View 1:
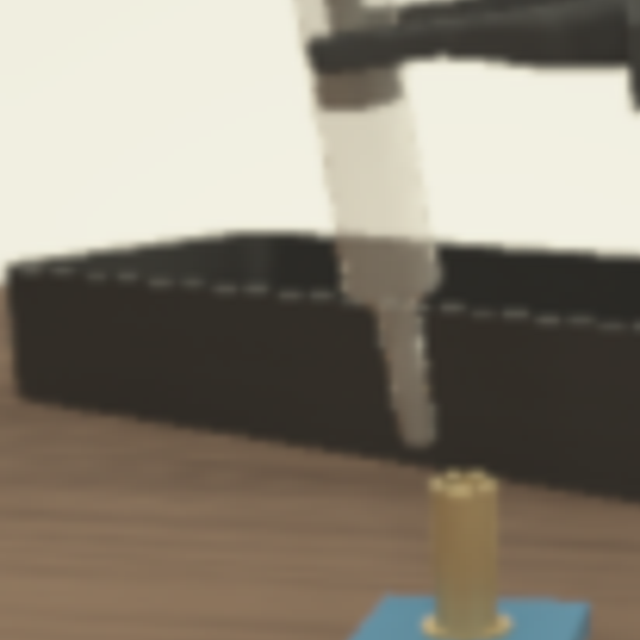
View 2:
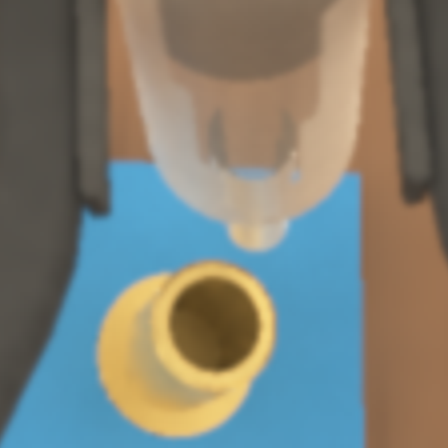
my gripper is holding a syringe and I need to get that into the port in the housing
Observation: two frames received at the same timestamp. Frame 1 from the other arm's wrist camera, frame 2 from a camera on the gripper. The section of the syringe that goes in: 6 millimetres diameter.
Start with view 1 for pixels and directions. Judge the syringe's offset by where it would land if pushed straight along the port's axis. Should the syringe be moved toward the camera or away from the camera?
toward the camera

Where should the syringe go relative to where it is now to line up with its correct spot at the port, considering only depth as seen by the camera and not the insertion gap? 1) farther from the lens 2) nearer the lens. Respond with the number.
2

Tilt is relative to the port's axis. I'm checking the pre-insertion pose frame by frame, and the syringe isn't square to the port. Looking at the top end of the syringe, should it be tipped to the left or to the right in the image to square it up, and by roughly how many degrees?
To the right, about 7°

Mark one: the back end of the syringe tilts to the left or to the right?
left

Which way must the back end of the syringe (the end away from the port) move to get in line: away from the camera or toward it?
Away from the camera

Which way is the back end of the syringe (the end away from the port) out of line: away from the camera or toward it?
Toward it
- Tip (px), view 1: [419, 439]
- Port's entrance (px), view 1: [463, 482]
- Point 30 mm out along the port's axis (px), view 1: [458, 282]
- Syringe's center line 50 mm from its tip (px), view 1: [362, 109]
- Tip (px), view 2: [256, 219]
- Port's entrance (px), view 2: [214, 324]
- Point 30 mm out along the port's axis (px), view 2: [285, 270]
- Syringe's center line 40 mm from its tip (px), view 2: [246, 42]
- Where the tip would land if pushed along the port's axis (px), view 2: [243, 232]
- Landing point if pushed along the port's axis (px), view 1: [420, 477]

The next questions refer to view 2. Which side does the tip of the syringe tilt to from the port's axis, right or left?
Right

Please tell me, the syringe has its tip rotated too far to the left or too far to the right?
Too far to the right.
